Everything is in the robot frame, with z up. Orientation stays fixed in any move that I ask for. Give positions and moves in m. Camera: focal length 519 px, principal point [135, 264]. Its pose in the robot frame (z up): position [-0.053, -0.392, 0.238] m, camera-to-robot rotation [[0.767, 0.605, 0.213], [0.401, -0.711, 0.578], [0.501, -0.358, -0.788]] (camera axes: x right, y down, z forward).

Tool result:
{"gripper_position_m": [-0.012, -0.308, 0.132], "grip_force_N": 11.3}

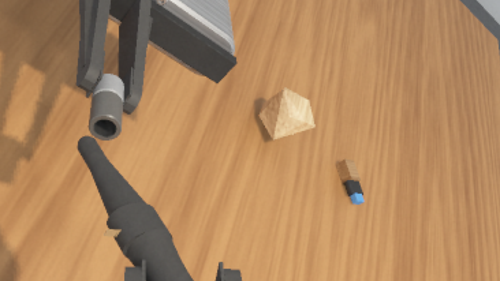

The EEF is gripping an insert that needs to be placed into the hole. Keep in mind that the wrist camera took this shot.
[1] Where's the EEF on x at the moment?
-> -0.012

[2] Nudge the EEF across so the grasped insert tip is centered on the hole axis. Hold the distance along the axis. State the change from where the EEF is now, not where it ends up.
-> [0.007, 0.002, -0.002]

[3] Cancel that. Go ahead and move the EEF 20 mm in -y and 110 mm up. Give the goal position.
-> [-0.012, -0.328, 0.242]

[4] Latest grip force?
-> 11.3 N
